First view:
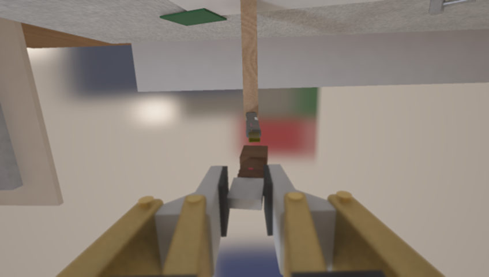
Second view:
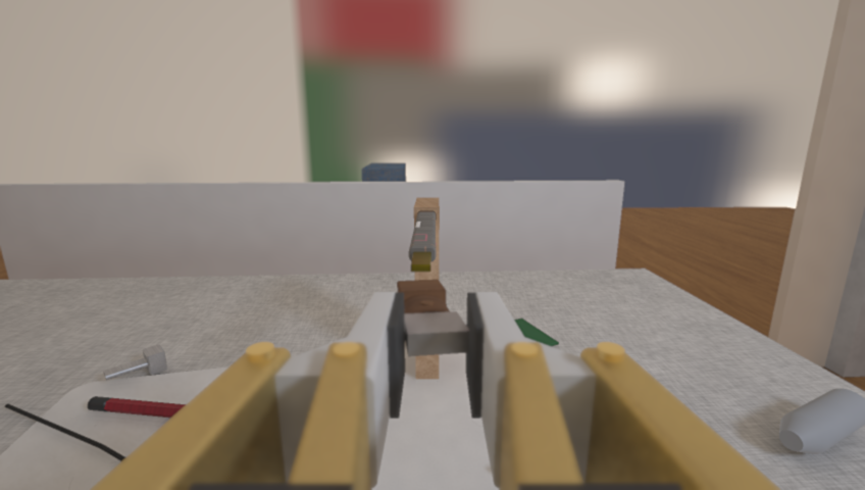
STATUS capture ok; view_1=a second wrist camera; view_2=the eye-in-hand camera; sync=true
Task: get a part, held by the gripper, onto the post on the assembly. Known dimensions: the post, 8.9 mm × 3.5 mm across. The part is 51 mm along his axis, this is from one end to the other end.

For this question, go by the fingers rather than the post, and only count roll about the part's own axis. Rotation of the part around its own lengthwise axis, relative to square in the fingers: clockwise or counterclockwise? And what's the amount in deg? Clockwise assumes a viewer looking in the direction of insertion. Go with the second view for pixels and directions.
1 degree counterclockwise
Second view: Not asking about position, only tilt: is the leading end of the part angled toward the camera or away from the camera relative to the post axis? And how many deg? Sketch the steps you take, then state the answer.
Leading end at (418, 293)
50 mm back along its center line: (438, 341)
If it were straight, that would be at (410, 367)
The difference has a component of 27.2 px toward the camera
At about 3.68 px/mm, that's 27.2 / 3.68 = 7.4 mm
Its tail end leans asin(7.4 / 50) = 9° that way, so its leading end points away from the camera
Final answer: 9 degrees away
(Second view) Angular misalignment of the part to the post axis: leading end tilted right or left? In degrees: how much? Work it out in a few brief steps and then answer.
Leading end at (418, 293)
50 mm back along its center line: (438, 341)
If it were straight, that would be at (410, 367)
The difference has a component of 25.2 px right
At about 4.07 px/mm, that's 25.2 / 4.07 = 6.2 mm
Its tail end leans asin(6.2 / 50) = 7° that way, so its leading end points left
Final answer: 7 degrees left
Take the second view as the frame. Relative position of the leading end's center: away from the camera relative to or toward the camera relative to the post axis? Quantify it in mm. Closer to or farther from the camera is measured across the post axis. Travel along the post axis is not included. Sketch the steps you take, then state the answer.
The second view: leading end at (418, 293), post at (420, 268)
The first view: leading end at (255, 152), post at (254, 140)
Let g be the gap along the axis, d the offset away from the second view's camera, and s the offset to the right in the second view
s ≈ 0.2 mm
In the second view it looks 9.0 mm out along the axis: 0.31 g + 0.95 d = 9.0
In the first view it looks 7.7 mm out along the axis: 0.26 g - 0.94 d - 0.21 s = 7.7
Solving: g = 29.4 mm, d = -0.1 mm
Final answer: 0.1 mm toward
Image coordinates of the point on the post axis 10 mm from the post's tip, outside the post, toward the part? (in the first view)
(254, 144)
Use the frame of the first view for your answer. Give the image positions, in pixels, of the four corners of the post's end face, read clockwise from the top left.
(249, 139), (259, 138), (259, 141), (249, 141)
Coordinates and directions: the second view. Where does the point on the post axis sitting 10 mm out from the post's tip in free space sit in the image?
(419, 276)
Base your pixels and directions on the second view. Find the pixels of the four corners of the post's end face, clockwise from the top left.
(411, 266), (429, 266), (429, 271), (411, 271)
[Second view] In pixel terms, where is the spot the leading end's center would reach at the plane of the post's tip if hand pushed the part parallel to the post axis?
(421, 268)
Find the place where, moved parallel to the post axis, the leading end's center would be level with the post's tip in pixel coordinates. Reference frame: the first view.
(254, 140)
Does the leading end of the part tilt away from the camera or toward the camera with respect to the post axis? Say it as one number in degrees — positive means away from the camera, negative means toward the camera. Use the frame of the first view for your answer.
-7
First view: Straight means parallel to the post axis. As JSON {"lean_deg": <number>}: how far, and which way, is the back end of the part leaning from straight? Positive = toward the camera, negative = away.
{"lean_deg": -7}
